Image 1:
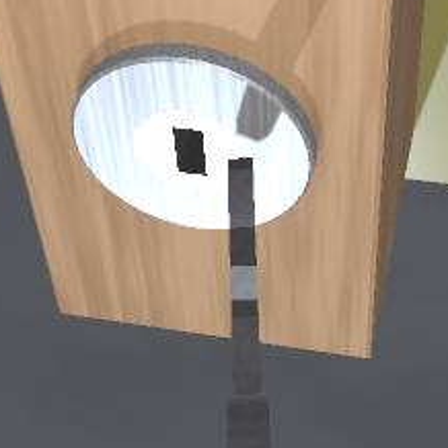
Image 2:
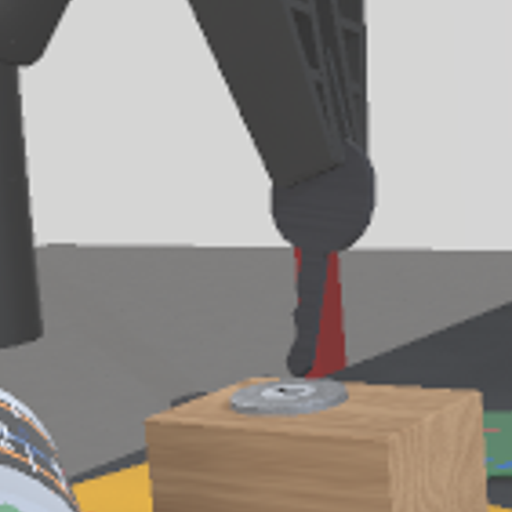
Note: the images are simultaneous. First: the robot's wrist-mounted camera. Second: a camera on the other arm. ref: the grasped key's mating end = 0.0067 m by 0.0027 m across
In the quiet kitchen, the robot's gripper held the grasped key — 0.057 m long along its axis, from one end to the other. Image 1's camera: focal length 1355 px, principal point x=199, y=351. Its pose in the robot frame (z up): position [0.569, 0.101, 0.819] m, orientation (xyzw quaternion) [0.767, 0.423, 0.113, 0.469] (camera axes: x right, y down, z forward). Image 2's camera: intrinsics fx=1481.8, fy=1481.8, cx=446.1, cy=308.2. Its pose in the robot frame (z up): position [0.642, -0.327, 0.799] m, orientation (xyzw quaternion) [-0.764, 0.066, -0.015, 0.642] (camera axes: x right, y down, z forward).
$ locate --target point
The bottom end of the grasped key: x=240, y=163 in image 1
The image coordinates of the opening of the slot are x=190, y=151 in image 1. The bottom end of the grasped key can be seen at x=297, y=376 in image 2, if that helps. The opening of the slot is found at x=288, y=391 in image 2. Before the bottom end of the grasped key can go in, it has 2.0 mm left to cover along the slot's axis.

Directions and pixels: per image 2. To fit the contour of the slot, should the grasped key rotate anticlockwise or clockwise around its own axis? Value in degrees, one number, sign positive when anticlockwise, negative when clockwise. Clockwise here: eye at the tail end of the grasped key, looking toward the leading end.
2
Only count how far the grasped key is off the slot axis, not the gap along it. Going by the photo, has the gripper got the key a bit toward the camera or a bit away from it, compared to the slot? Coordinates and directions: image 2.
A bit away from the camera, 6 mm.
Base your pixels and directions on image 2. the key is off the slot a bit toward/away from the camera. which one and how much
away, 6 mm
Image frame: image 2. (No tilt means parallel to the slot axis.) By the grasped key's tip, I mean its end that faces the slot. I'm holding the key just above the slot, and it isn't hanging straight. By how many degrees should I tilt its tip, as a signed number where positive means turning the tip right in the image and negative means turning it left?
12°
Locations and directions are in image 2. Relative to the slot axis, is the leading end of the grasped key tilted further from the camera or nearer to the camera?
Nearer
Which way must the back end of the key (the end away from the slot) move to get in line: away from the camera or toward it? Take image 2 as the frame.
Toward it
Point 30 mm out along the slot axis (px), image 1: x=120, y=375
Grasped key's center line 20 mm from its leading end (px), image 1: x=245, y=325
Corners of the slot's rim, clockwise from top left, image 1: x=172, y=126, x=202, y=130, x=207, y=175, x=177, y=172
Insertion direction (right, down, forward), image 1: [0.22, -0.82, 0.53]
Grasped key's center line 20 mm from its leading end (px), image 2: x=309, y=293
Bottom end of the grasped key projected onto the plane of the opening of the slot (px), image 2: x=298, y=385
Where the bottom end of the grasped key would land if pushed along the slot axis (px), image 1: x=244, y=149
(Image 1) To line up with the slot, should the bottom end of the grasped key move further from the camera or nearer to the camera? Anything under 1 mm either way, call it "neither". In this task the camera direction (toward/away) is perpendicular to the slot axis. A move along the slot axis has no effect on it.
Further
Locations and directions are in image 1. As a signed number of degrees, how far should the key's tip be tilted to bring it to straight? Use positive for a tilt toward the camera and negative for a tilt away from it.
-3°
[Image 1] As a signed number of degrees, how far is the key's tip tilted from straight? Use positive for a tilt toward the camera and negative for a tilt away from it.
+3°
